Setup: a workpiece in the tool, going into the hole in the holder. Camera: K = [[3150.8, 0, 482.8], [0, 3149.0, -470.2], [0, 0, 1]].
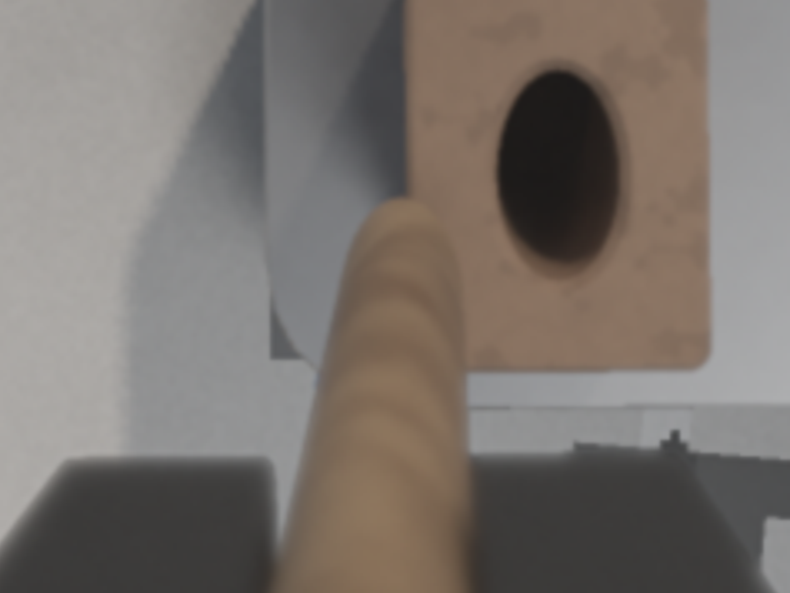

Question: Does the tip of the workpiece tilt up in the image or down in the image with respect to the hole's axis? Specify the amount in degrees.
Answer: 0 degrees
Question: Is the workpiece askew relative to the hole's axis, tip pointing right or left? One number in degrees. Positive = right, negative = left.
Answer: 0
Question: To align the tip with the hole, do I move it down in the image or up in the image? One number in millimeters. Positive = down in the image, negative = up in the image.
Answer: -6
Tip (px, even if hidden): [402, 303]
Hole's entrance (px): [558, 175]
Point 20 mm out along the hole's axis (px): [574, 229]
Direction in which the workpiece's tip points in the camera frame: [-0.01, 0.09, 1.00]
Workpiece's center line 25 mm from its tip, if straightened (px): [395, 396]
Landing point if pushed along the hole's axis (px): [402, 296]
